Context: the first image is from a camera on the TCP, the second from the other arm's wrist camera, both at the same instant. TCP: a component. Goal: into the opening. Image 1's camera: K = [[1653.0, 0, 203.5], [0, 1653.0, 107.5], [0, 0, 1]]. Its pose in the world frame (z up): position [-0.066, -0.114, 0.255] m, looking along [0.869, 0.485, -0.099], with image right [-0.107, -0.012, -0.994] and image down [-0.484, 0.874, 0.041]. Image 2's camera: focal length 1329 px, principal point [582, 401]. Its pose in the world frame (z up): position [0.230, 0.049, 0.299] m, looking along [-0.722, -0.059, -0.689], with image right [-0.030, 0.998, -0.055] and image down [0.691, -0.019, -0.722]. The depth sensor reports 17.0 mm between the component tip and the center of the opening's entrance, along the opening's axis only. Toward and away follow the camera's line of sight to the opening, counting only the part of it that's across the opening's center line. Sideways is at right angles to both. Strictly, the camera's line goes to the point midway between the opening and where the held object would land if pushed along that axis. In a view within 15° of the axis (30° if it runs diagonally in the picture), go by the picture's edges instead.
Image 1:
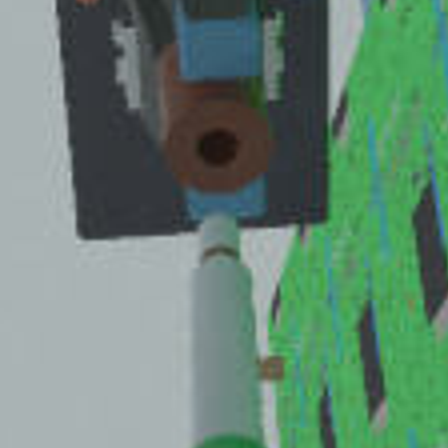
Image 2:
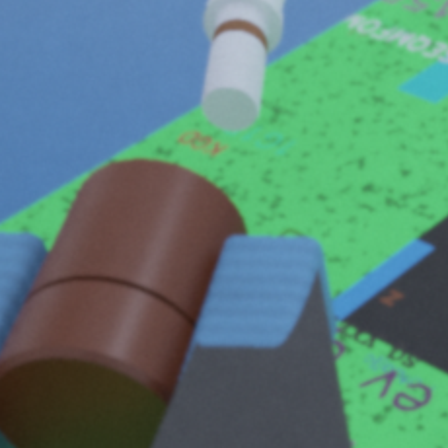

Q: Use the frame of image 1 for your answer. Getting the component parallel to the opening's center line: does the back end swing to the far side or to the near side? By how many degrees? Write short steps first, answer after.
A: If it were straight, the component would be seen about 34° from end-on
It's seen about 27° from end-on
Its back end leans 34 - 27 = 7° to the near side, so its tip points to the far side
Answer: Far side, 7 degrees
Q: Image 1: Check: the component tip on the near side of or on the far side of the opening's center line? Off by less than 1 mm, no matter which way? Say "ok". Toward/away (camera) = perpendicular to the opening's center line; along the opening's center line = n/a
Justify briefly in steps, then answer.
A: Image 1: tip at [218, 231], opening at [218, 148]
Image 2: tip at [230, 109], opening at [162, 228]
Let g be the gap along the axis, d the offset away from image 1's camera, and s the offset to the right in image 1
s ≈ -1.6 mm
In image 1 it looks 11.0 mm out along the axis: 0.51 g + 0.86 d + 0.01 s = 11.0
In image 2 it looks 1.8 mm across the axis (right is positive): 0.92 d + 0.4 s = 1.8
Solving: g = 17.1 mm, d = 2.7 mm
Answer: Far side
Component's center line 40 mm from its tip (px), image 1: [226, 396]
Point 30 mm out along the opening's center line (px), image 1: [236, 269]
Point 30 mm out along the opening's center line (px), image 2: [232, 50]
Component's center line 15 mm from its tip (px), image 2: [243, 23]
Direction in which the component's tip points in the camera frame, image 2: [0.08, 0.75, -0.66]
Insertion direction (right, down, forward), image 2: [-0.03, 0.72, -0.69]
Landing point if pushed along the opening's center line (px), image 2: [190, 217]
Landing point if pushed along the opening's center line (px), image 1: [209, 166]
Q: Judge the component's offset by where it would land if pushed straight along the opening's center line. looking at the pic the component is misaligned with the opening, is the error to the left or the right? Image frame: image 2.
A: to the right
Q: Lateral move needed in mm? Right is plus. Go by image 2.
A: -1.9 mm
